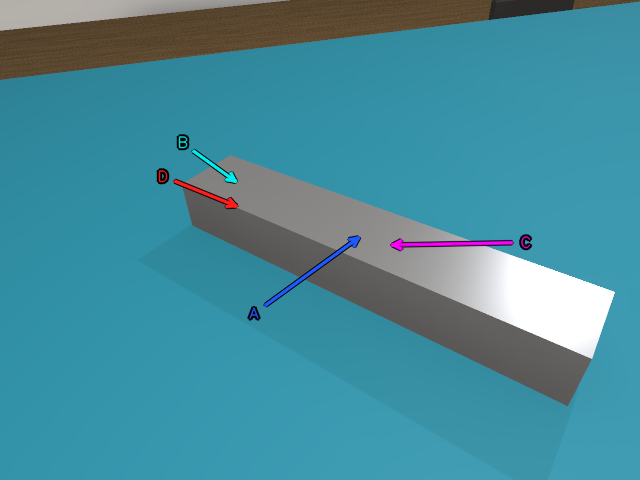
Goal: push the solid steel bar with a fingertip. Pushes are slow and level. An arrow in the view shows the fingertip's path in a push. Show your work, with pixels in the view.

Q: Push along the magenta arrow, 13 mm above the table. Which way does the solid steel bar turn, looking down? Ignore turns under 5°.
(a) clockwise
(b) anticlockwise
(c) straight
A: Center of mass: [360, 251]
Path: [511, 242] to [392, 244]
Looking along the push, its line passes 1 mm left of the center of mass.
The fingertip meets that side 55° from head-on, so it slides along it, and the force ends up left of the center of mass.
That turns it clockwise.
Answer: a
